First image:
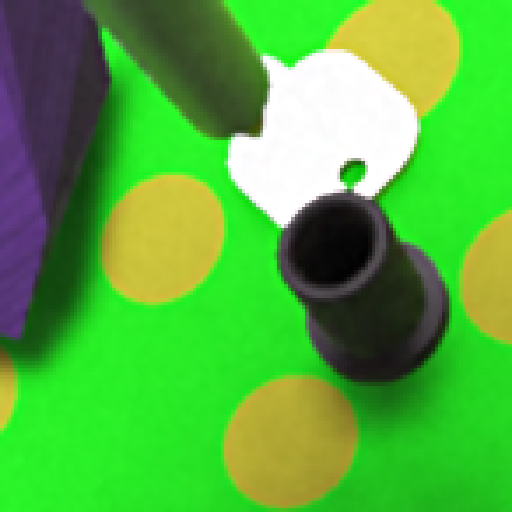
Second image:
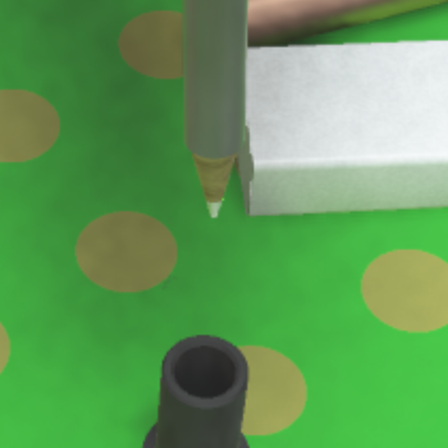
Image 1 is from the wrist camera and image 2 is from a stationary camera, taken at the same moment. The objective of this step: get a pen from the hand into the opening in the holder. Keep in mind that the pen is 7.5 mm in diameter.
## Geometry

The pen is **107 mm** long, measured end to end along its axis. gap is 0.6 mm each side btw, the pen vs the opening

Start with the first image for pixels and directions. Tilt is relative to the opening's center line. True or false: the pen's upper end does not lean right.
false
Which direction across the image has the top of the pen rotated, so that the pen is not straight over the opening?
Right
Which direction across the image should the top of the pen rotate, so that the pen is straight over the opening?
Left
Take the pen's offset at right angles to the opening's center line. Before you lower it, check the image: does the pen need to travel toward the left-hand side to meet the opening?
Yes
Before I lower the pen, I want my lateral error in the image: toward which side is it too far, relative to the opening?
The right.
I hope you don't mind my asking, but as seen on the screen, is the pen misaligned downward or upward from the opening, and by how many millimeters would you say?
Downward, 1 mm
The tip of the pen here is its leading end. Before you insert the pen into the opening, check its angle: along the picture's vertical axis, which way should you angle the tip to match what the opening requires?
Down
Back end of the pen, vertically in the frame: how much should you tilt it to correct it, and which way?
7°, up
